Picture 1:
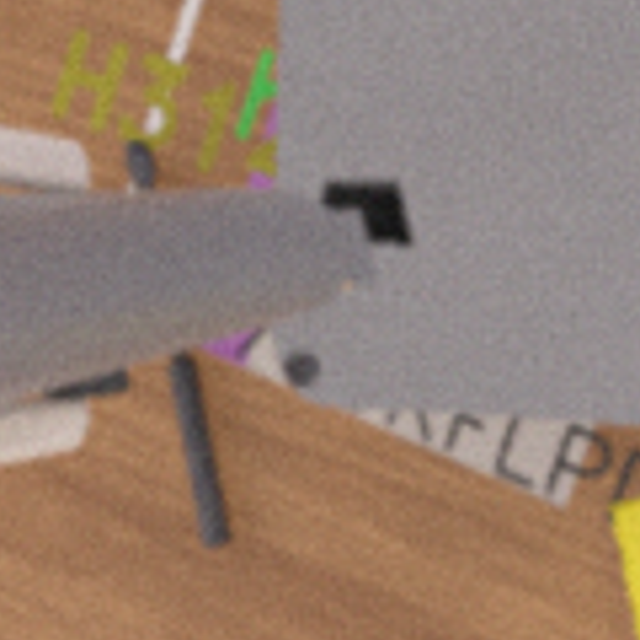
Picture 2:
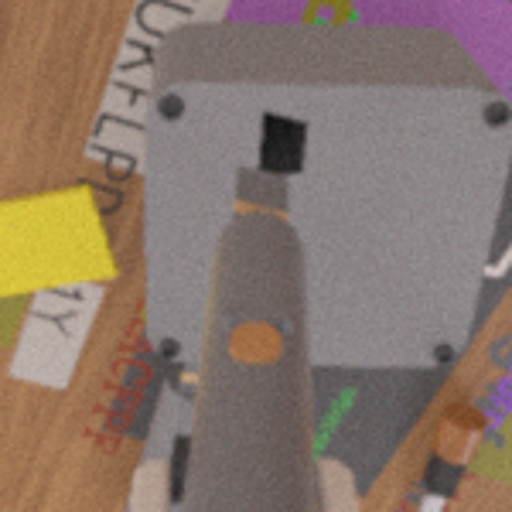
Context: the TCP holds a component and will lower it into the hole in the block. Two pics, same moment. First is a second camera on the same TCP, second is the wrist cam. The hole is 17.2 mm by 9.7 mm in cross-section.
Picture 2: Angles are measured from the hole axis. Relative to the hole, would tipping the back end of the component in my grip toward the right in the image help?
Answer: Yes
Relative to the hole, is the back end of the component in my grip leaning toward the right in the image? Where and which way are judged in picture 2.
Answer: No
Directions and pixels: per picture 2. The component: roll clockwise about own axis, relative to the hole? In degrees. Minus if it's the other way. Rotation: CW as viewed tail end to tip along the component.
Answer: -1
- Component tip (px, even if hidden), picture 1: x=327, y=245
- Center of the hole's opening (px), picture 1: x=361, y=212
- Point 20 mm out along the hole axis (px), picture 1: x=304, y=203
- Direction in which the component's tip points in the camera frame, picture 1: [0.28, -0.08, 0.96]
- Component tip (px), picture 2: x=262, y=194
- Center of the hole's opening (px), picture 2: x=282, y=147
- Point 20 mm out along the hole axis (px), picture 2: x=292, y=198
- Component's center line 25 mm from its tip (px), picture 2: x=258, y=281
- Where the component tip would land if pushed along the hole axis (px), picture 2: x=256, y=154
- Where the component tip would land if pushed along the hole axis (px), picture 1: x=371, y=249
